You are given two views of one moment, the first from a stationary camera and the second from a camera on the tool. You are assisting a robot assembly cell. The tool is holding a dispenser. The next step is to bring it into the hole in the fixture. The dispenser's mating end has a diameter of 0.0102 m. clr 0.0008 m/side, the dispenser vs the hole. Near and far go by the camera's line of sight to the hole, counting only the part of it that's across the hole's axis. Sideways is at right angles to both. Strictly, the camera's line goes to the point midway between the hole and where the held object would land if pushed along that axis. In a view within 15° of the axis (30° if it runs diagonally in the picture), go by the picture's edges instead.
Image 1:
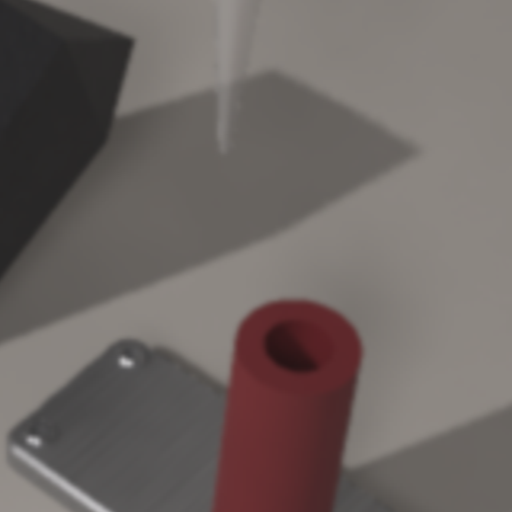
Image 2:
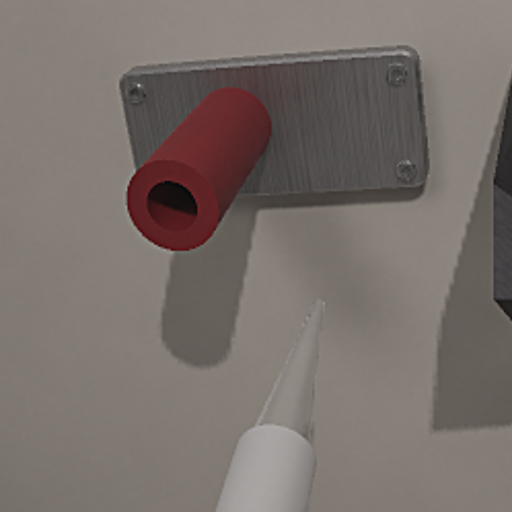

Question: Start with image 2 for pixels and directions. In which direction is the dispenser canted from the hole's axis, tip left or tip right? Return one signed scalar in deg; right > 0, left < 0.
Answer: -1
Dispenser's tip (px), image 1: (224, 150)
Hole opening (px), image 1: (298, 346)
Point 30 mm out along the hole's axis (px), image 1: (318, 221)
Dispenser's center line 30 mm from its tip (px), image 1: (235, 19)
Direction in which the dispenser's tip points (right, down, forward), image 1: [0.00, 0.67, 0.74]
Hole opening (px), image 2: (171, 206)
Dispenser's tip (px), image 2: (319, 303)
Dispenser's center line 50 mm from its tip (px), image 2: (277, 454)
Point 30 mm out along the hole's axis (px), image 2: (123, 272)
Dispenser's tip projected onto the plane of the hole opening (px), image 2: (327, 278)
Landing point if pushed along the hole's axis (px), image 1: (219, 193)
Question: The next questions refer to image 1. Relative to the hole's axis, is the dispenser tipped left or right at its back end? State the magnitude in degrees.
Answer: Left, 2°
